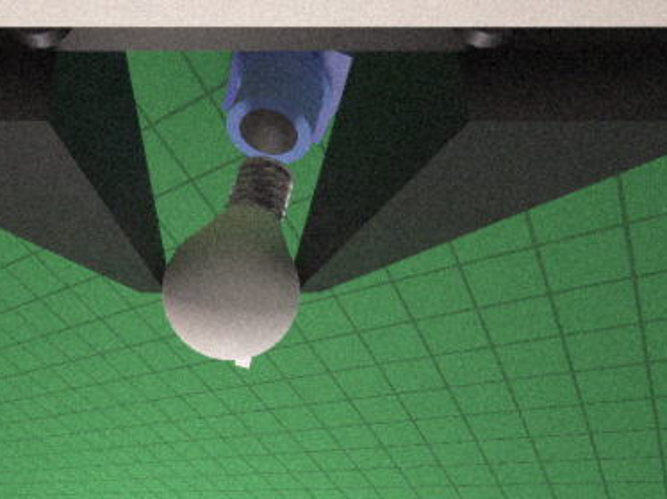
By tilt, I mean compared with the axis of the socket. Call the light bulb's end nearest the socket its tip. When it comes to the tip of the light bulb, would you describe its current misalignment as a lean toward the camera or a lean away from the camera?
Toward
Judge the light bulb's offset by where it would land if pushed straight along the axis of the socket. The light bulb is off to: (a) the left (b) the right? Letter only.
b
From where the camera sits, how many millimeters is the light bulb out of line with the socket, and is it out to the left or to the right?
3.5 mm, to the right
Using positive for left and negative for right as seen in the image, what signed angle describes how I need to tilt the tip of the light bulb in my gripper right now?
-2°
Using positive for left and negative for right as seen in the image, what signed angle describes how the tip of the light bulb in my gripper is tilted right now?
2°
